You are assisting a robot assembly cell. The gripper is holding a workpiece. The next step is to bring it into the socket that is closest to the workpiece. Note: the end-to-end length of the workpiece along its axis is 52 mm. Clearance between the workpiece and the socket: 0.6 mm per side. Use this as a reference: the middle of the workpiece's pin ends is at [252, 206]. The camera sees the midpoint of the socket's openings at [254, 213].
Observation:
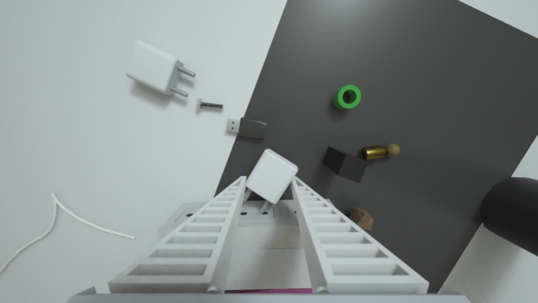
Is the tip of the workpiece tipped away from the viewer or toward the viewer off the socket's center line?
Away
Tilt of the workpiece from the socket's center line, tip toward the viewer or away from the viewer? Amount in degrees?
Away, 5 degrees
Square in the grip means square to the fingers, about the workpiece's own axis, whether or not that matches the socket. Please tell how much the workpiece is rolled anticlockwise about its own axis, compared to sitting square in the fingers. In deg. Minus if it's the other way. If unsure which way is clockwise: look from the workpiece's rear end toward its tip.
-9
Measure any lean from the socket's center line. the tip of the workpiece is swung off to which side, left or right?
left
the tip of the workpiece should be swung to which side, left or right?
right
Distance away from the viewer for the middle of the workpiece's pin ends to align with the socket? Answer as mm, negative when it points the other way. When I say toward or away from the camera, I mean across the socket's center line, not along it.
-1.6
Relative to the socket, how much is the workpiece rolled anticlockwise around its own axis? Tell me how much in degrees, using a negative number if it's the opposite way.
-8
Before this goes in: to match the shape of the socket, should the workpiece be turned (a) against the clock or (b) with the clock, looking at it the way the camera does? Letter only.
a
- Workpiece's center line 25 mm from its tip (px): [266, 183]
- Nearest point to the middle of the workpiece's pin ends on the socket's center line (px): [253, 206]
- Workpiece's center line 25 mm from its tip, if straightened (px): [251, 179]
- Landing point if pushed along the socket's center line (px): [252, 212]
